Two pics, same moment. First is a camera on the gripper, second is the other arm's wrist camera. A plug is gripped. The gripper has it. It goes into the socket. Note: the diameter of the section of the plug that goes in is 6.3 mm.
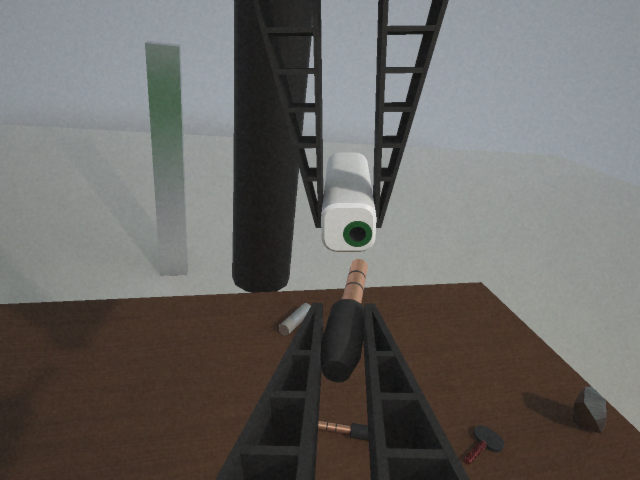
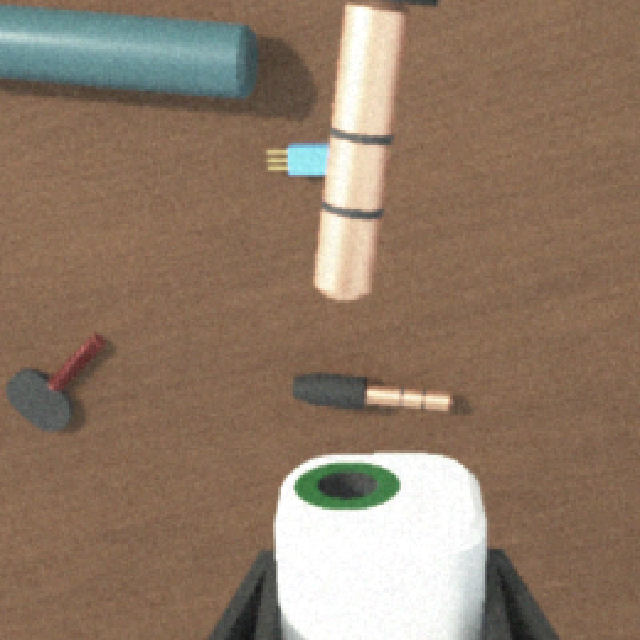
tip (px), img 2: (342, 293)
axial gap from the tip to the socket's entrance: 22.2 mm
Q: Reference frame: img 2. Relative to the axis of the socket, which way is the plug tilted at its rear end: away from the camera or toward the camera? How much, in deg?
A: 1° toward
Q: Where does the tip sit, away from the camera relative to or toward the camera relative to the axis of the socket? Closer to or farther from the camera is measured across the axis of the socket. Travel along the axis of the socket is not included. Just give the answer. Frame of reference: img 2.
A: away
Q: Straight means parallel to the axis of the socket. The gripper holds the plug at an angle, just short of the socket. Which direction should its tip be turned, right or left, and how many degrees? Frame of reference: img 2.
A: Right, 8 degrees
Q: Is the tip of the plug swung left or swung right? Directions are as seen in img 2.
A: It's swung left.
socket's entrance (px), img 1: (357, 234)
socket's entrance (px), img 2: (347, 485)
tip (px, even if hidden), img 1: (359, 265)
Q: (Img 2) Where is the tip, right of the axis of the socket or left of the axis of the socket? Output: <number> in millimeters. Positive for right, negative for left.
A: 0.0
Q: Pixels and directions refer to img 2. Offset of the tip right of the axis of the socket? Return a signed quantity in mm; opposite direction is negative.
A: 0.0
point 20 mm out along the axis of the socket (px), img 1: (359, 258)
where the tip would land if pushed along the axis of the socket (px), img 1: (357, 237)
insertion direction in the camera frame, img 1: [0.03, -0.46, 0.89]
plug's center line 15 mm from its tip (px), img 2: (359, 154)
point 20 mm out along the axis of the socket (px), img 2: (343, 318)
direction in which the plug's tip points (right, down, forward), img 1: [0.18, -0.45, 0.88]
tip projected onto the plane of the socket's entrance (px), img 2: (346, 479)
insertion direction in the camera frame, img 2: [0.02, 0.93, 0.37]
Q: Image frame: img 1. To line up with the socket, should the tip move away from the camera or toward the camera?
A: toward
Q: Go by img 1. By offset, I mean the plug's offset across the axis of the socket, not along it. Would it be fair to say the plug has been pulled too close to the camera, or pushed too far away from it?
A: pushed
